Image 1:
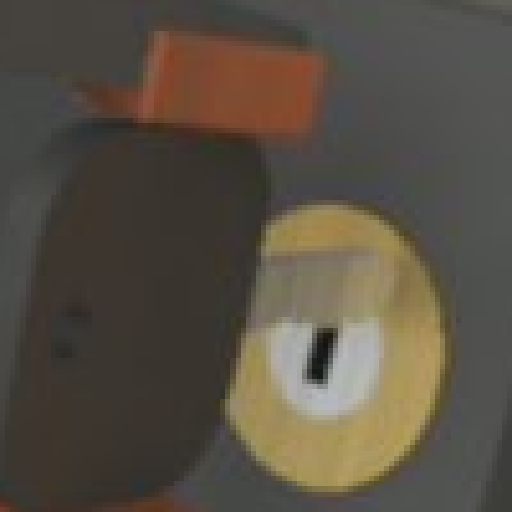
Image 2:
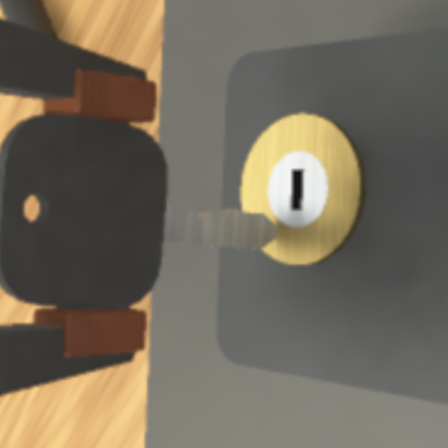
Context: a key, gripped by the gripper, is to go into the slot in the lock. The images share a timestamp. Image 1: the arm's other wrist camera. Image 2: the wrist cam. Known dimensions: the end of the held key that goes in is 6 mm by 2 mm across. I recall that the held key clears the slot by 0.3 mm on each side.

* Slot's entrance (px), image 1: (323, 347)
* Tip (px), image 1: (382, 282)
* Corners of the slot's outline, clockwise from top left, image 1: (321, 305), (344, 314), (325, 388), (303, 379)
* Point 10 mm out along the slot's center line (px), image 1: (248, 347)
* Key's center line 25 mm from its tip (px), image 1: (214, 304)
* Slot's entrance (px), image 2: (297, 189)
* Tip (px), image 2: (272, 232)
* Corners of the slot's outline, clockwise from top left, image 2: (292, 168), (304, 168), (302, 210), (290, 209)
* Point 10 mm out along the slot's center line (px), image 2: (254, 186)
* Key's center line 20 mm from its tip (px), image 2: (172, 222)
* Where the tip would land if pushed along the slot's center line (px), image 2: (274, 232)
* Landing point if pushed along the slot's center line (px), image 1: (384, 282)

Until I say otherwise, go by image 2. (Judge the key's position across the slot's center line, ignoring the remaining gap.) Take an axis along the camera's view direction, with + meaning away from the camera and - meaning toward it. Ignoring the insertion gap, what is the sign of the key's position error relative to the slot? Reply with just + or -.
+

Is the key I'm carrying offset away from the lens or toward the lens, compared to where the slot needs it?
It's offset away from the lens.

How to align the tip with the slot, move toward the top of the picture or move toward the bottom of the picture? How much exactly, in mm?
7 mm up

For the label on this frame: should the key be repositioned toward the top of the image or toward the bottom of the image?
Top

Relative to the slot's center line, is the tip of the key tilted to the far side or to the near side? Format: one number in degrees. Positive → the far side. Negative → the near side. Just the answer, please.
-8

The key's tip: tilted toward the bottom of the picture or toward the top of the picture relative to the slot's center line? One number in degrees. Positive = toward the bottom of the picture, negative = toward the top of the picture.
3

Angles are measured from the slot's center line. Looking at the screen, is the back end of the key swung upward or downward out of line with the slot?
upward
